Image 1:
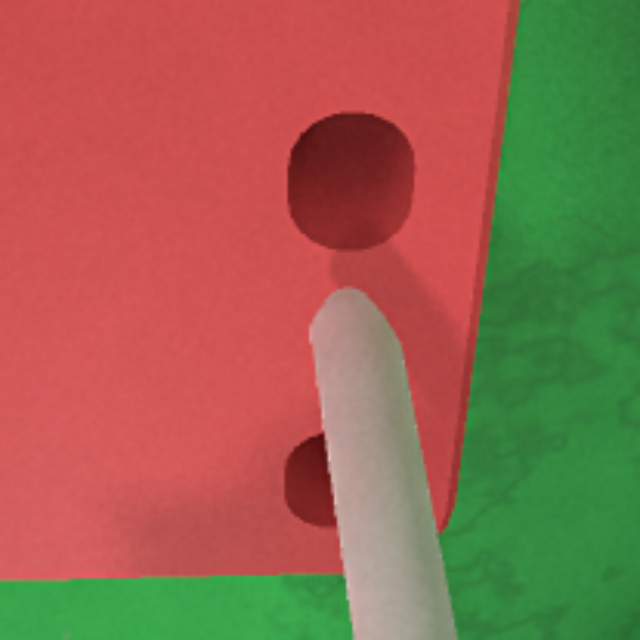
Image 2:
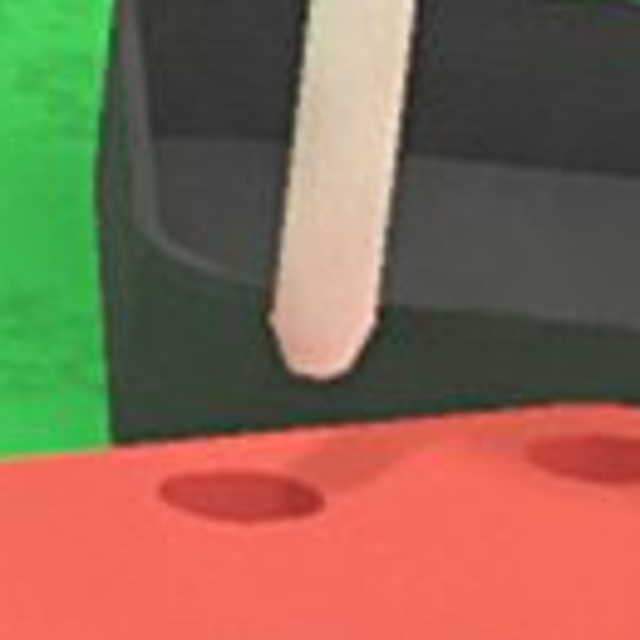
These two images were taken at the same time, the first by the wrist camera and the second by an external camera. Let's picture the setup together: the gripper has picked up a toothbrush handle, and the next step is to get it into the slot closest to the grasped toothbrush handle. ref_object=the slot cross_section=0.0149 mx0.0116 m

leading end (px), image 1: [351, 313]
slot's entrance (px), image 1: [351, 184]
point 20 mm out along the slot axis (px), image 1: [369, 325]
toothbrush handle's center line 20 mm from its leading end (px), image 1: [378, 470]
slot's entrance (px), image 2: [241, 496]
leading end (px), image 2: [317, 366]
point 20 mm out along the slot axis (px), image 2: [270, 271]
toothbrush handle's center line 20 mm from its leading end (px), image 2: [346, 136]
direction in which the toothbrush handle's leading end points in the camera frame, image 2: [-0.08, 0.96, 0.25]
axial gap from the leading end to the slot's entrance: 11 mm
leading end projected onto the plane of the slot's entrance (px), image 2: [301, 493]
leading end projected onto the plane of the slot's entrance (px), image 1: [342, 235]
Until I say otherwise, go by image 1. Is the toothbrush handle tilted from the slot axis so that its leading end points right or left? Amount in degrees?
left, 2 deg
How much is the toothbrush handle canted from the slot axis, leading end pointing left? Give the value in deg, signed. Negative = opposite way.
2
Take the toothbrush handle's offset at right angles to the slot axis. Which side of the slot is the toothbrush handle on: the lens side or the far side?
the far side
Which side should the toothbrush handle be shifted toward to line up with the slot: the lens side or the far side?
the lens side
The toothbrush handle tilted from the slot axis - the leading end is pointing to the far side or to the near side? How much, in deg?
near side, 1 deg
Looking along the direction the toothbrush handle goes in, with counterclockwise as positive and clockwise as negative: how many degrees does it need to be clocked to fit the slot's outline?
-28°
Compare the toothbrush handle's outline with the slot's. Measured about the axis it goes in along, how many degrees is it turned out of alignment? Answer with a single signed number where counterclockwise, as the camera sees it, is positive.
+28 degrees
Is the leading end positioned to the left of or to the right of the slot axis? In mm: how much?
left, 1 mm
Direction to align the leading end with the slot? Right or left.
right
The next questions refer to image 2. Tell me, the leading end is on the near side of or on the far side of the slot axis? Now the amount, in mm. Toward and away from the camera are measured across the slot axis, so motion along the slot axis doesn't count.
far side, 3 mm
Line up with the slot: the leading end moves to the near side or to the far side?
near side
